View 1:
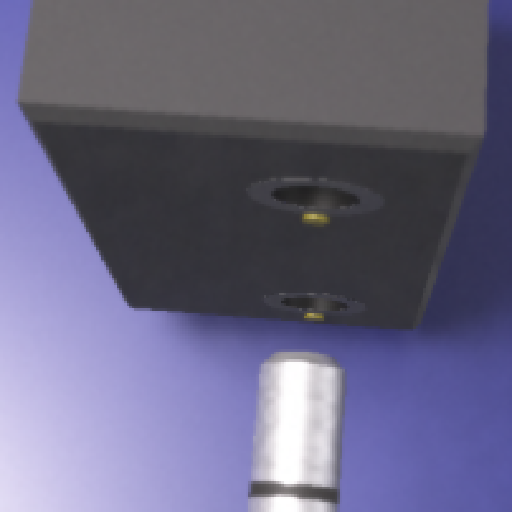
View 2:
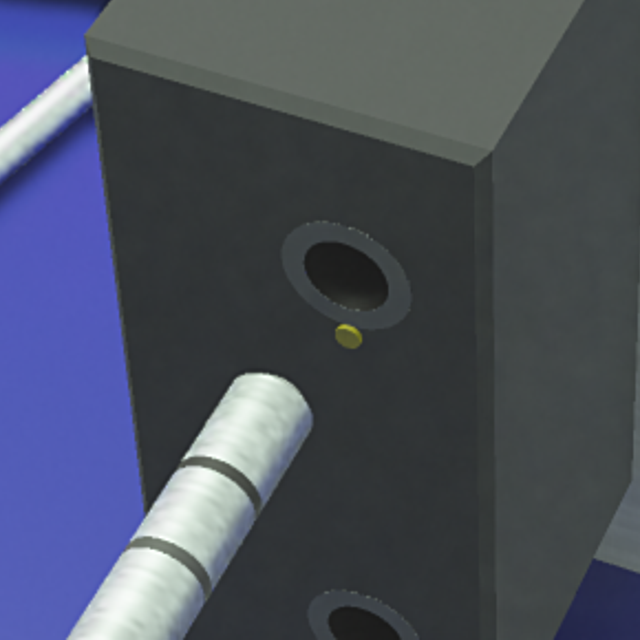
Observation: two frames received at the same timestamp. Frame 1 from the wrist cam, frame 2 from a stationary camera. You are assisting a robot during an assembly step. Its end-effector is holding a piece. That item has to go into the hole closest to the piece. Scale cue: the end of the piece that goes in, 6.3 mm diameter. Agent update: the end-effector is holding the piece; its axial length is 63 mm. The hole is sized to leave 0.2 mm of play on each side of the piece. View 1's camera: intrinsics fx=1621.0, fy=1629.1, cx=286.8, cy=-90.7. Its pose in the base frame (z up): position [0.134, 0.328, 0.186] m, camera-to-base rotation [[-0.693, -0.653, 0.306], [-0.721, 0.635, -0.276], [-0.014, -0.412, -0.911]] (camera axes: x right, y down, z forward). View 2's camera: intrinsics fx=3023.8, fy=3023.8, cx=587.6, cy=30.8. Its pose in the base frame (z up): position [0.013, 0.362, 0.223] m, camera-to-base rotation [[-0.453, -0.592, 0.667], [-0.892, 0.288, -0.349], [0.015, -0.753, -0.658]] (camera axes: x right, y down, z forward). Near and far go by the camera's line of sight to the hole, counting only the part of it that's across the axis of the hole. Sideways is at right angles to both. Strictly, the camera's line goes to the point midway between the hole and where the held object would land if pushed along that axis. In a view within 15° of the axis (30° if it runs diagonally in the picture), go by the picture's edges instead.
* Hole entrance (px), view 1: (315, 197)
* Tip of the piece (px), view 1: (304, 356)
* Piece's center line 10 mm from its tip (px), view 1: (293, 501)
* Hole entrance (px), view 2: (346, 276)
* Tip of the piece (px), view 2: (277, 397)
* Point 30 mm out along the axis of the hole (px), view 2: (153, 581)
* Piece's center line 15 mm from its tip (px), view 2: (178, 554)
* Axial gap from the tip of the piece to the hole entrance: 11.5 mm
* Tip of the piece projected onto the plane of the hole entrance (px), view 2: (346, 287)
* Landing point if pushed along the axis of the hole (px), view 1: (315, 201)

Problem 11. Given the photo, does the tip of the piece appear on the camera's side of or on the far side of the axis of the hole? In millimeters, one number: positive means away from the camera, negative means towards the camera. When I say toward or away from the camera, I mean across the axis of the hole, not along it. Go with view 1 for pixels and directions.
1.2

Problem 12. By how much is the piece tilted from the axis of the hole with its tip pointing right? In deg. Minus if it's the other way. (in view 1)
0
